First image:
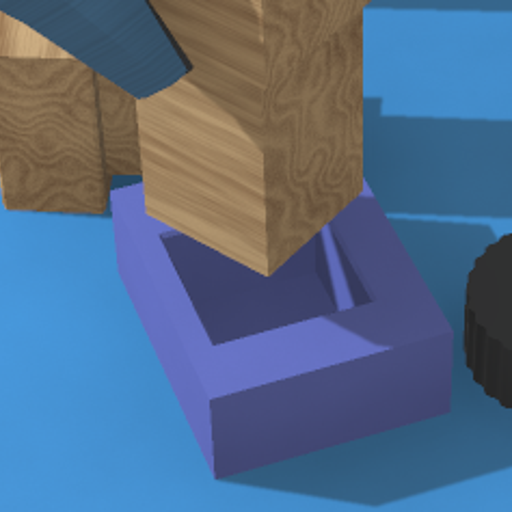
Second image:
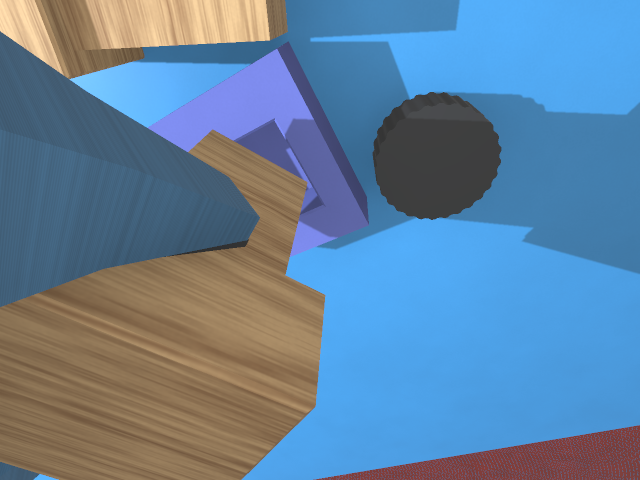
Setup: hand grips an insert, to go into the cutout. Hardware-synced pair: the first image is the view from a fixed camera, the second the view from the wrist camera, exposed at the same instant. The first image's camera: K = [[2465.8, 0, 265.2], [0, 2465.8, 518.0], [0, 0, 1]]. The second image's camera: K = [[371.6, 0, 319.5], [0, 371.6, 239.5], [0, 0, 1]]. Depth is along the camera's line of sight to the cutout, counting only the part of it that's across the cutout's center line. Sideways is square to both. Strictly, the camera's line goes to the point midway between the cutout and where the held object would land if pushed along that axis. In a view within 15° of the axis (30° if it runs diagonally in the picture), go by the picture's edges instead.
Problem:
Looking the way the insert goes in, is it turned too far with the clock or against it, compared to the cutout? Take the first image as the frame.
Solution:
Against it
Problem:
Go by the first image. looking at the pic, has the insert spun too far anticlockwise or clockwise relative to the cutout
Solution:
anticlockwise
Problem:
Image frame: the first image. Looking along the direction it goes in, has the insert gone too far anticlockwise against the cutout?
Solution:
Yes
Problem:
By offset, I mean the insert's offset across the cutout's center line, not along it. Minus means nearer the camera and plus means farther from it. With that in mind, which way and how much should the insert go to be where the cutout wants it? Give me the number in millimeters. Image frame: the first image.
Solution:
-3.8 mm
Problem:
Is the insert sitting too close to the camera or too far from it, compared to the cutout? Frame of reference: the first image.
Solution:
Too far
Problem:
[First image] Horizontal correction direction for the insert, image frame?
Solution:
right
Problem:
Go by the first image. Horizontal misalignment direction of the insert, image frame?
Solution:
left
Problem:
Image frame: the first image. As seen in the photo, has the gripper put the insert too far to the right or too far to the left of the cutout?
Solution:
It has put it too far to the left.
